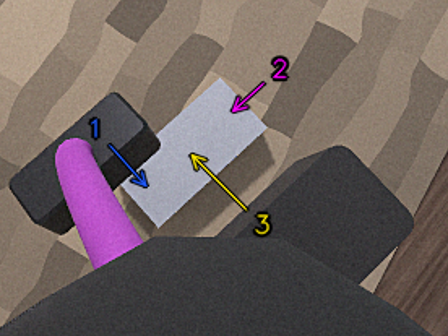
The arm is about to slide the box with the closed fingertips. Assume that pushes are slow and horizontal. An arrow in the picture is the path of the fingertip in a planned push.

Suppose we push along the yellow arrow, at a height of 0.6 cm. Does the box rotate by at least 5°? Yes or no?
No
